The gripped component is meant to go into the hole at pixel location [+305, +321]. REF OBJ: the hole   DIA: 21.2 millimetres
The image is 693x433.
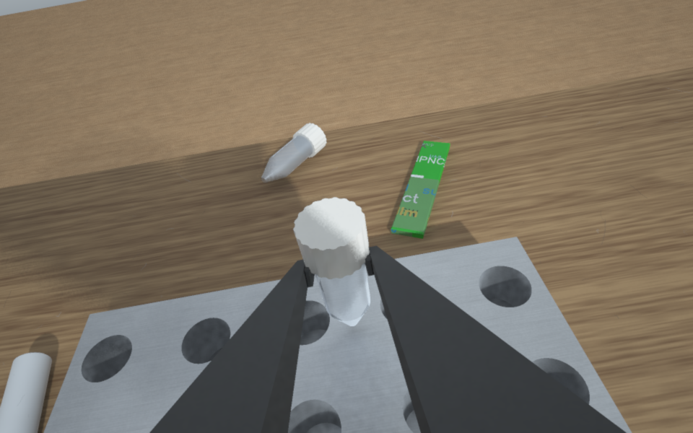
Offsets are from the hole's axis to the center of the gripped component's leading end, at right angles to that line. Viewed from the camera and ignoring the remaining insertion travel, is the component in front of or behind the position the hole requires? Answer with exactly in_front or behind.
in_front
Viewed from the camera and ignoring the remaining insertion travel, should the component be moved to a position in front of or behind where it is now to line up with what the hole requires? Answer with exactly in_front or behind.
behind
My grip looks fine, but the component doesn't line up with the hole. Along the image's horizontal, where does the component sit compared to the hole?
To the right of it.
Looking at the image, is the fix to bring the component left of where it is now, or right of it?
The fix is to bring it left.
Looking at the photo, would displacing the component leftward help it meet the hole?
Yes
